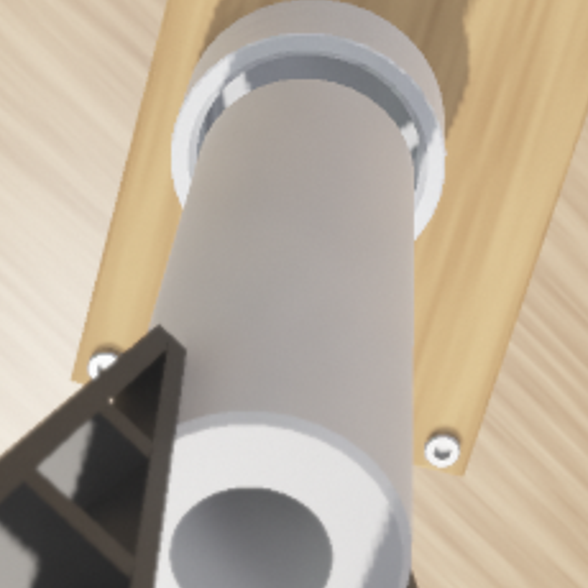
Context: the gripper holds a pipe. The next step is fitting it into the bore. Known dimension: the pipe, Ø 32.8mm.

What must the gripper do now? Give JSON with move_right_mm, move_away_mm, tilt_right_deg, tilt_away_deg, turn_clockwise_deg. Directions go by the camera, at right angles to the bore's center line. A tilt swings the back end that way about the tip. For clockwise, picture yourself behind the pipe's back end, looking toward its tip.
{"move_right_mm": 0.0, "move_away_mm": 0.0, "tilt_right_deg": 0, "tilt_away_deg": 0, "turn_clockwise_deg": 0}

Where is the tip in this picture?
[305, 180]

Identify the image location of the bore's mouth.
[308, 162]

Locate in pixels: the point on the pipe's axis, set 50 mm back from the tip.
[281, 348]

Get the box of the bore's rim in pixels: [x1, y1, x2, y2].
[196, 58, 419, 263]

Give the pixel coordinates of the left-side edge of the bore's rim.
[196, 147]

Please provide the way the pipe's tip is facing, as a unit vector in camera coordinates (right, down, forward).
[-0.01, -0.32, 0.95]

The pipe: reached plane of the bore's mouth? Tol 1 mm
No

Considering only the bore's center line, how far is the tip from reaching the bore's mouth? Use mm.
6.4 mm

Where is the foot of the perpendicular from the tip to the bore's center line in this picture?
[305, 180]

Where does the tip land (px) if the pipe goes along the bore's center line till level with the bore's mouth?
[308, 162]

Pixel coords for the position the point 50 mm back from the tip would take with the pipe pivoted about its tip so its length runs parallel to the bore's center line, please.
[281, 348]

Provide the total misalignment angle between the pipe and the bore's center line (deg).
0°
